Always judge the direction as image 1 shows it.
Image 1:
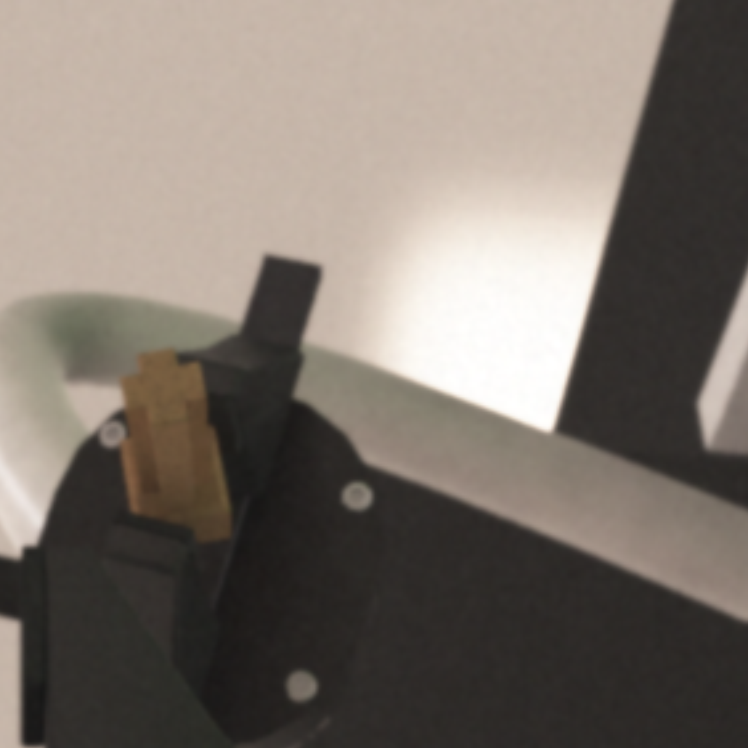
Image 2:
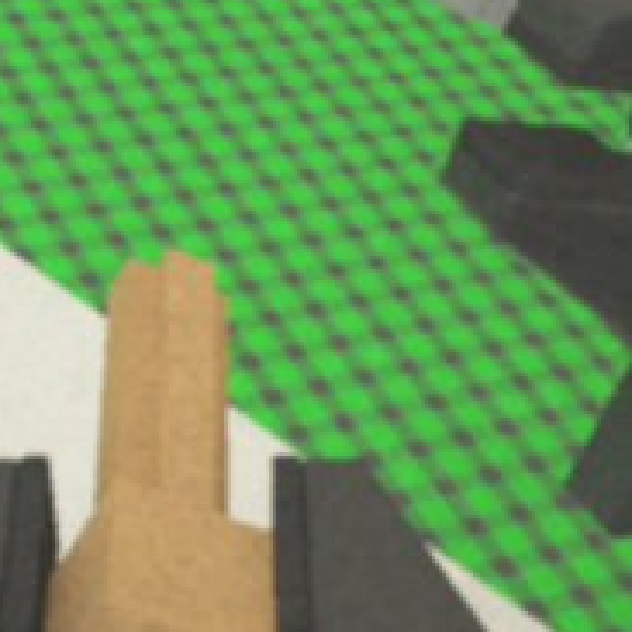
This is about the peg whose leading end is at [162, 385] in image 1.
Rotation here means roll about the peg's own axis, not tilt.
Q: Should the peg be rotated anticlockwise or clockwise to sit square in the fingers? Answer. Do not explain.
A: Clockwise
